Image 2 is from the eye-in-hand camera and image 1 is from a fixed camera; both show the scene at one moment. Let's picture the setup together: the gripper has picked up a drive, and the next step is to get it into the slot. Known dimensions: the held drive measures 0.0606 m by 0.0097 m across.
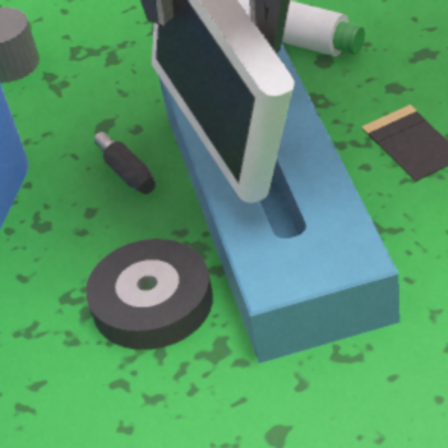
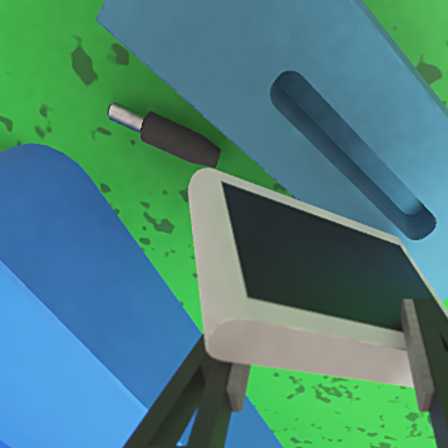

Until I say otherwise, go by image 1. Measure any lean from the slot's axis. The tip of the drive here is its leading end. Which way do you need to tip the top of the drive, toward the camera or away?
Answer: away
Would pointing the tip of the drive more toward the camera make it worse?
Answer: No
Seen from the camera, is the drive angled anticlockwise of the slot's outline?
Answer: Yes
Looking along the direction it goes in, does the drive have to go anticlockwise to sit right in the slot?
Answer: No
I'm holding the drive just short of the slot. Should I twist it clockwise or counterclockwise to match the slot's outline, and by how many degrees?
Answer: Clockwise, 15 degrees.
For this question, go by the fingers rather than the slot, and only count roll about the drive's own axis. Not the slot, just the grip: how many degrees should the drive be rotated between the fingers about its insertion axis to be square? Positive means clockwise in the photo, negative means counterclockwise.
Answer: -30°
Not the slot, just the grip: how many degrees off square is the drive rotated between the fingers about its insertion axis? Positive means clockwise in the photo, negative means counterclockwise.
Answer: 30°
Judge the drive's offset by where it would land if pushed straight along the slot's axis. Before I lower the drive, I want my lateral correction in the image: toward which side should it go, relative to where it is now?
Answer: The right.
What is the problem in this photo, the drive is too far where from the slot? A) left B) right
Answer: A
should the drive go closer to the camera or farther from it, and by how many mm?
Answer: closer to the camera, 2.6 mm
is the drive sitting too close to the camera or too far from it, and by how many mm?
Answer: too far from the camera, 2.6 mm
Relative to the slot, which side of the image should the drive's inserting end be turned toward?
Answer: Right
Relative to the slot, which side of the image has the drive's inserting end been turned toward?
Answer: Left
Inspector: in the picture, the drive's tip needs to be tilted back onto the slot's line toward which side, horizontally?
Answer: Right
